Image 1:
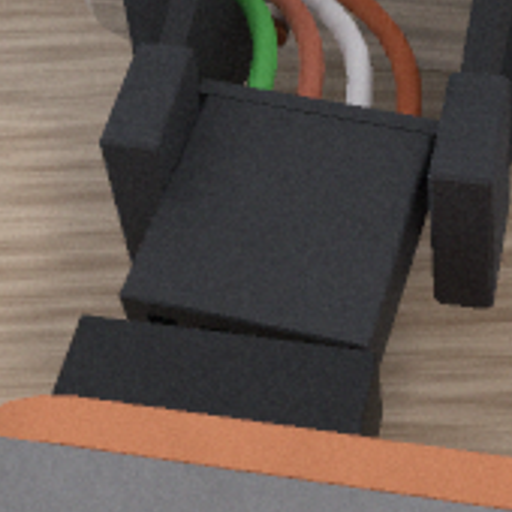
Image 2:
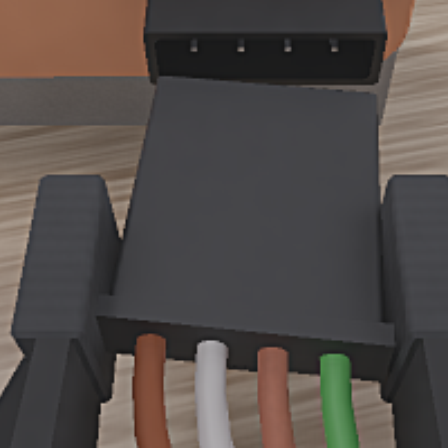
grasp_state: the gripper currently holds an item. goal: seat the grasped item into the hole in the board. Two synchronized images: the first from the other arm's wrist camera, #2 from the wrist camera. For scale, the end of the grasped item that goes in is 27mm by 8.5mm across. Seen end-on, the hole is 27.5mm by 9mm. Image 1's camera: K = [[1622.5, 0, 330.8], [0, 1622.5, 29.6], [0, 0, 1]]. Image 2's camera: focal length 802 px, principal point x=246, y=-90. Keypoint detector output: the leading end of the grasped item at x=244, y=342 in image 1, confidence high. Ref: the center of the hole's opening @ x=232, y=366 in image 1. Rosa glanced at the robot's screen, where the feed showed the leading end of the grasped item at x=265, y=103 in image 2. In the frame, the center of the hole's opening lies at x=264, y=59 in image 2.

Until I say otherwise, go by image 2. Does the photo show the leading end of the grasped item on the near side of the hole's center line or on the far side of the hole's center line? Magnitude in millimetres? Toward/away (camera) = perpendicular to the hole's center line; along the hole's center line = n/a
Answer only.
far side, 3 mm
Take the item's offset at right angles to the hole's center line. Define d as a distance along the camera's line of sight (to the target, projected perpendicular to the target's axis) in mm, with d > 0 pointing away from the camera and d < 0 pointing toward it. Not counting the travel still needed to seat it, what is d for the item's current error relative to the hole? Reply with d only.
3
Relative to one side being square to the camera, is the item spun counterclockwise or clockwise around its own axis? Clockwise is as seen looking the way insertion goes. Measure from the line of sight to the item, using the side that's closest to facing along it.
counterclockwise
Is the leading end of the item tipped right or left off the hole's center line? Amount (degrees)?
right, 5 degrees
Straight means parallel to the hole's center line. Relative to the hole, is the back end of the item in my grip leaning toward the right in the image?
No
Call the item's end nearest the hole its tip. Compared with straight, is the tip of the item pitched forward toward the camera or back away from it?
The tip is pitched back away from the camera.
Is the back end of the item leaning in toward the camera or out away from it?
toward
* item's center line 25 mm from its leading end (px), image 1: x=316, y=152
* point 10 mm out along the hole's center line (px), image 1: x=255, y=285
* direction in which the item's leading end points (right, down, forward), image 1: [-0.29, 0.74, -0.61]
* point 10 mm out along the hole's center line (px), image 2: x=266, y=130
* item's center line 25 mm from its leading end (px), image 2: x=246, y=307
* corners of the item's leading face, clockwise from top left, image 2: x=157, y=73, x=378, y=91, x=370, y=132, x=161, y=114
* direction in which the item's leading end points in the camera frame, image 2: [0.10, -0.65, 0.75]
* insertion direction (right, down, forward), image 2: [0.00, -0.71, 0.71]
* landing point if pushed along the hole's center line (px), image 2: x=265, y=71
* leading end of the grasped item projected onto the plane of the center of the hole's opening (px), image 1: x=234, y=381
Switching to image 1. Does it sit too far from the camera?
Yes.
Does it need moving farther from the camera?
No.
